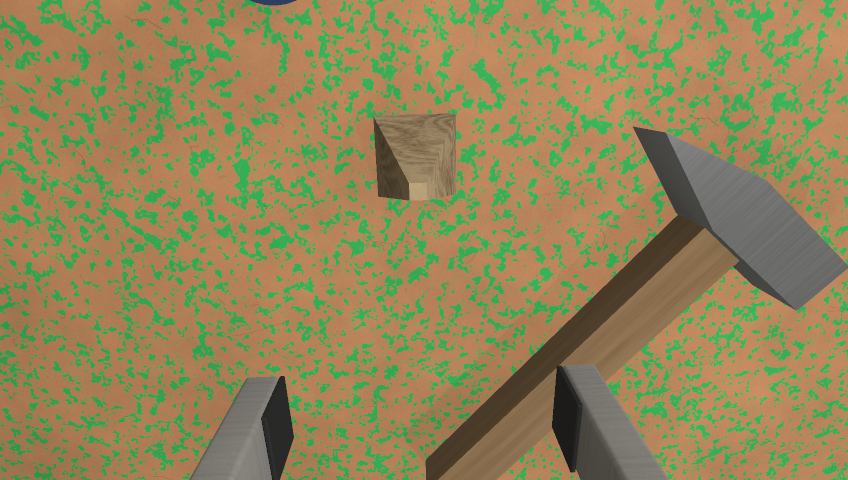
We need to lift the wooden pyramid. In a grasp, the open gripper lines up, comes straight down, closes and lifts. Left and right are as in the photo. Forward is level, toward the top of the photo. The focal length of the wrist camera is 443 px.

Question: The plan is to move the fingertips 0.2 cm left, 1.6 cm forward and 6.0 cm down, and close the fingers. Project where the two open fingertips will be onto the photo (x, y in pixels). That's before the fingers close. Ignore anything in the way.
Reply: (318, 272) and (507, 265)

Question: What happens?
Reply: The fingers miss it, and close on air.
